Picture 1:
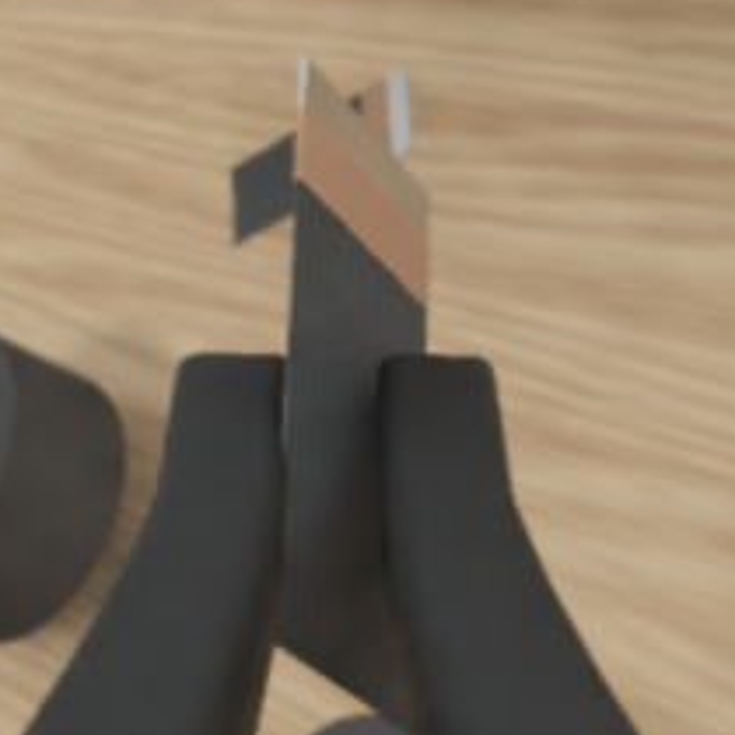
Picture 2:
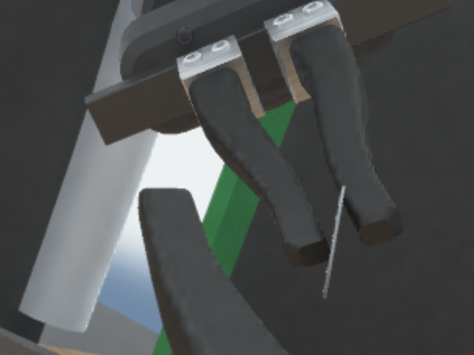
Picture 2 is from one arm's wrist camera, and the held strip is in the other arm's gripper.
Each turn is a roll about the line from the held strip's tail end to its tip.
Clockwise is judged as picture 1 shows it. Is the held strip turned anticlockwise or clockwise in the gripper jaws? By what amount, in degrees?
anticlockwise, 30 degrees
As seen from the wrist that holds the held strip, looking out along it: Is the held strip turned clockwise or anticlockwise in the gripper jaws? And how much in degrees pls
anticlockwise, 30 degrees
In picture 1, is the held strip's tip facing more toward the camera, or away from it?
away
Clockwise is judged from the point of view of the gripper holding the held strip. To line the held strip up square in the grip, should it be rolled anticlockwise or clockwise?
clockwise
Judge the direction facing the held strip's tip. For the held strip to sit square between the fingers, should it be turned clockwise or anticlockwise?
anticlockwise
